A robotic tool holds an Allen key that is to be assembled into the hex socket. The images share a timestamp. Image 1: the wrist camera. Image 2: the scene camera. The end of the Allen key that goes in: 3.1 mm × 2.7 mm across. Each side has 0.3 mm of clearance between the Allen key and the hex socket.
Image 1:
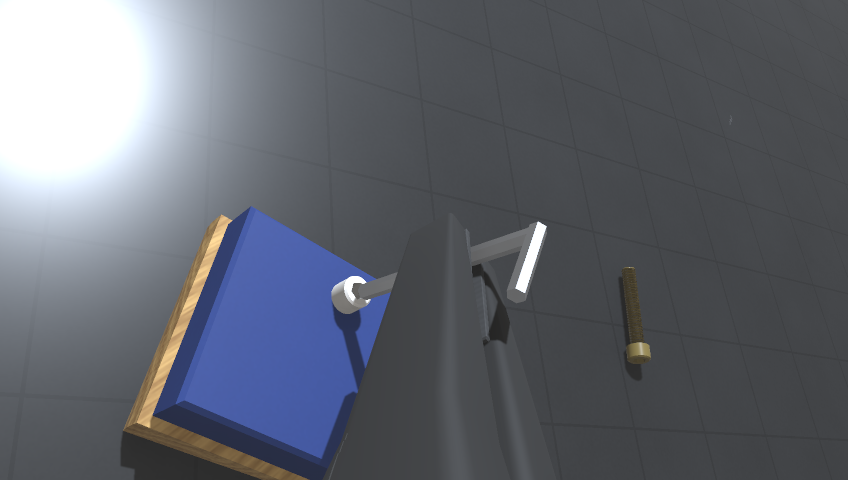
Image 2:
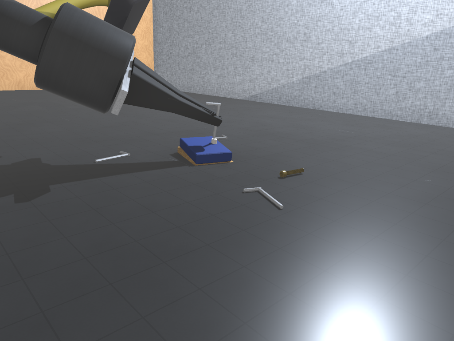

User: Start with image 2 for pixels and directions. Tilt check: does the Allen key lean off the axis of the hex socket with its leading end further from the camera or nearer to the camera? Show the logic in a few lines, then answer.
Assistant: If it were straight, the Allen key would be seen about 72° from end-on
It's seen about 64° from end-on
Its tail end leans 72 - 64 = 8° nearer to the camera, so its leading end points further from the camera
Final answer: further

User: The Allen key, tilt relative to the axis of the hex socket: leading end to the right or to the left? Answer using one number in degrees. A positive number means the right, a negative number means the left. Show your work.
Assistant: Leading end at (213, 137)
30 mm back along its center line: (217, 112)
If it were straight, that would be at (215, 110)
The difference has a component of 1.9 px to the right
At about 0.95 px/mm, that's 1.9 / 0.95 = 2.0 mm
Its tail end leans asin(2.0 / 30) = 4° that way, so its leading end points to the left
Final answer: -4
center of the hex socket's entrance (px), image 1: (359, 290)
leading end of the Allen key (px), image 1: (362, 292)
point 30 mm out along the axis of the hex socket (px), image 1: (466, 234)
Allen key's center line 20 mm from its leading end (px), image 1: (444, 265)
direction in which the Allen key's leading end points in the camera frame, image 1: [-0.75, 0.28, 0.60]
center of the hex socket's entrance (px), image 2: (214, 138)
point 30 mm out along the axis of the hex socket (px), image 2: (216, 112)
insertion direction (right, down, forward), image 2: [-0.09, 0.92, 0.39]
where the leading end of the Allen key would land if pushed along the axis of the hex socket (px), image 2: (213, 139)
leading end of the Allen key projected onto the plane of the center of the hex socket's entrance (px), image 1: (358, 294)

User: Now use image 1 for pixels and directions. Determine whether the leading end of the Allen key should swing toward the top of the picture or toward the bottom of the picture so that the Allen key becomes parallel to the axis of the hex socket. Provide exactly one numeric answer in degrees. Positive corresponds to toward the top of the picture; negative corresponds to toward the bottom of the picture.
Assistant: -7

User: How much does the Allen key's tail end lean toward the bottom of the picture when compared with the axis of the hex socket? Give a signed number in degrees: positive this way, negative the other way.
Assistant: 7
